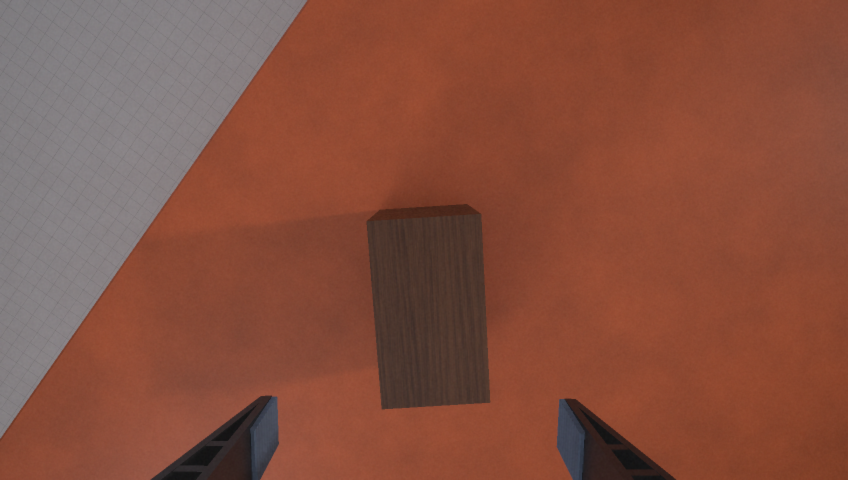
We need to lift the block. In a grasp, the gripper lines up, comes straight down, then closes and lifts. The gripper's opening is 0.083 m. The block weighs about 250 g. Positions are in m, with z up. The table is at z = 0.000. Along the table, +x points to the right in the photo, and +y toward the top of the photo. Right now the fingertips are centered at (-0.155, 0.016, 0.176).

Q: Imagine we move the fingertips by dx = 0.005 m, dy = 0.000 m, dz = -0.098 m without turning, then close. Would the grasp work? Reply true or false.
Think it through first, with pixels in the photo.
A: Open fingertips: (346, 321) and (512, 322)
Their height above the table: 0.078 m
Way in: clear.
Between the pads: nothing. They close 0.003 m short of it.
Answer: false

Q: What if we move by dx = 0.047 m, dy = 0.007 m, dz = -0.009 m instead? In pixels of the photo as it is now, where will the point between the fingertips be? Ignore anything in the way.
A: (567, 385)

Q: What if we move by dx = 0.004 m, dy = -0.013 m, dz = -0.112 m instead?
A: (427, 337)

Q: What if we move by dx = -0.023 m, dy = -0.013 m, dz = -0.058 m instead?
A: (365, 379)
